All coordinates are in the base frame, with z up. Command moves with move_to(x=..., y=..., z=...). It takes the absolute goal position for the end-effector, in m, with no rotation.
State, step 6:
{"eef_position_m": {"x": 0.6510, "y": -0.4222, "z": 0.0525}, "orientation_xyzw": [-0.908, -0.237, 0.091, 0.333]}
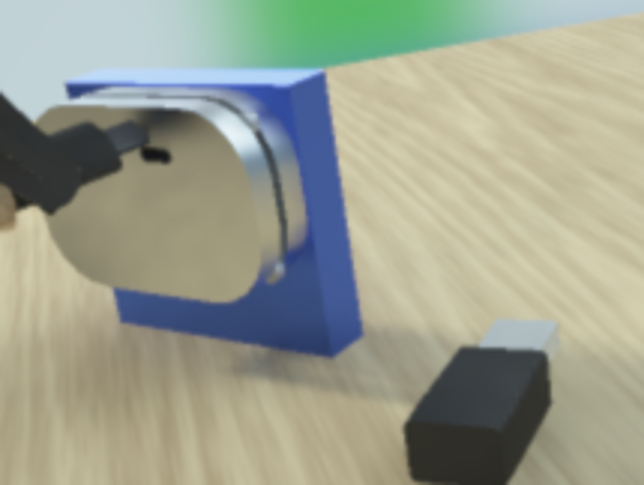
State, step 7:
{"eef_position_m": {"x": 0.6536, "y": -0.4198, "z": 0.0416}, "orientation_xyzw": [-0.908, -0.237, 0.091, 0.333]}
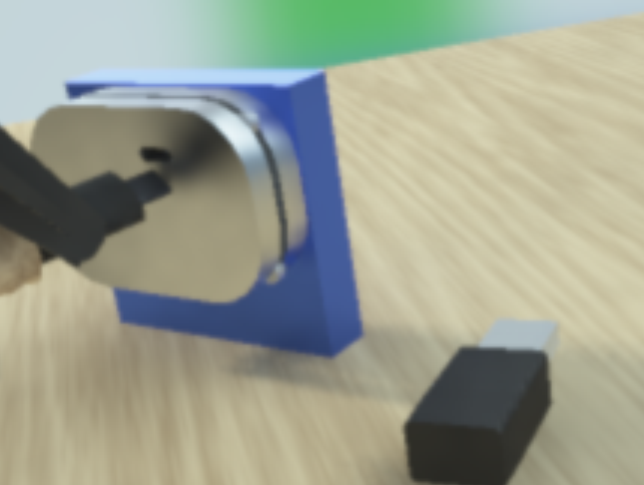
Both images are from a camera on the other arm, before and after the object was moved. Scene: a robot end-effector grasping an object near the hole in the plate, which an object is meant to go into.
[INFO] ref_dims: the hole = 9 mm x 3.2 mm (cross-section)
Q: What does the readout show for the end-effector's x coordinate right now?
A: 0.6536 m

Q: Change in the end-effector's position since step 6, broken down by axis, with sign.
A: {"x": 0.0026, "y": 0.0024, "z": -0.0109}

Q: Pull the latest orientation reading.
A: [-0.908, -0.237, 0.091, 0.333]
